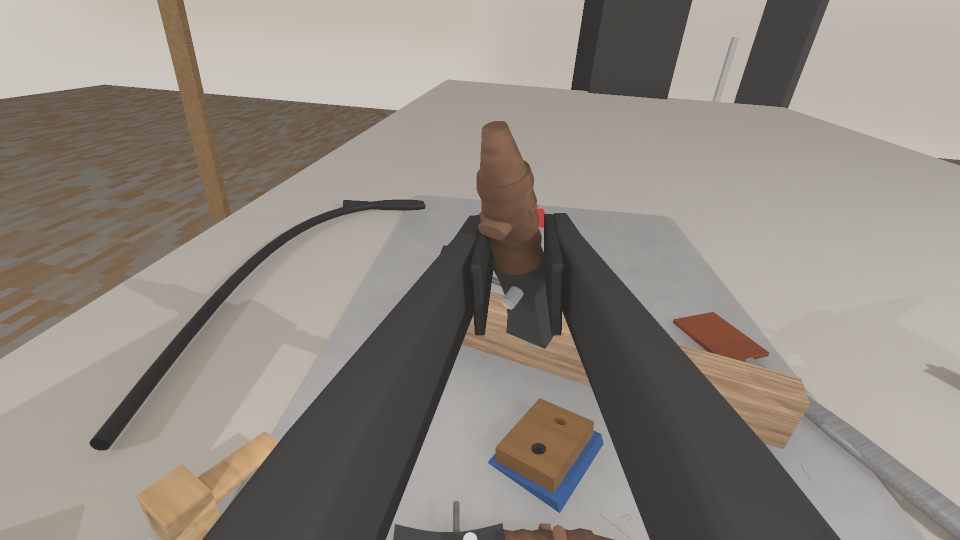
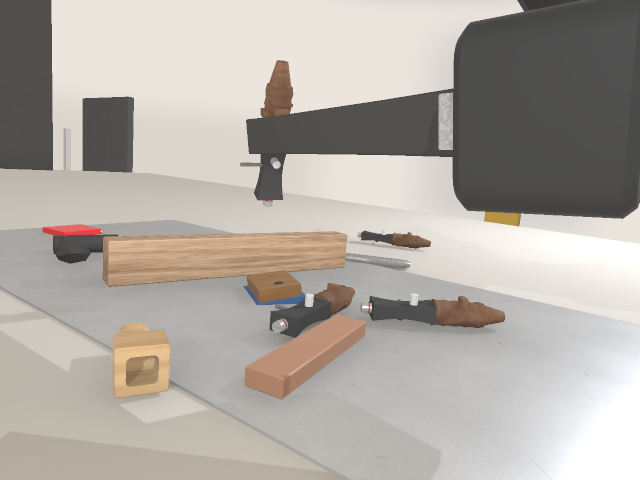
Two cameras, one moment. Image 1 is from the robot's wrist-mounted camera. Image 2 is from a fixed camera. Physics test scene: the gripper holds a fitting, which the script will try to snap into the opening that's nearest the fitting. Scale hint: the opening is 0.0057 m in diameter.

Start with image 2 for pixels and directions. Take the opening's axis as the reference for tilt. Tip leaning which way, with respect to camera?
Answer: Away from the camera.

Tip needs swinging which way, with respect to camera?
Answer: Toward the camera.

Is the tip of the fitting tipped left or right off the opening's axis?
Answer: left

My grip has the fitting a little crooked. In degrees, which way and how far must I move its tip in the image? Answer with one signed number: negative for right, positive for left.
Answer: -9.4°
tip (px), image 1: (534, 340)
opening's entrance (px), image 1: (538, 448)
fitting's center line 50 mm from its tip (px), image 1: (512, 225)
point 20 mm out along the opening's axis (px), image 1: (538, 406)
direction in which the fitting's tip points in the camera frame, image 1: [0.19, 0.71, 0.67]
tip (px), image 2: (267, 204)
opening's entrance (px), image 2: (278, 283)
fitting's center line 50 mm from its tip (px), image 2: (276, 118)
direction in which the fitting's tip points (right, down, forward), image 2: [-0.15, 0.86, 0.49]
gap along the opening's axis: 0.0466 m
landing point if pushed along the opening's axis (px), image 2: (273, 283)
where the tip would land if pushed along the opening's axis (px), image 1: (534, 443)

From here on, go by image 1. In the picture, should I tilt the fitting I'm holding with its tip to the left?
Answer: Yes
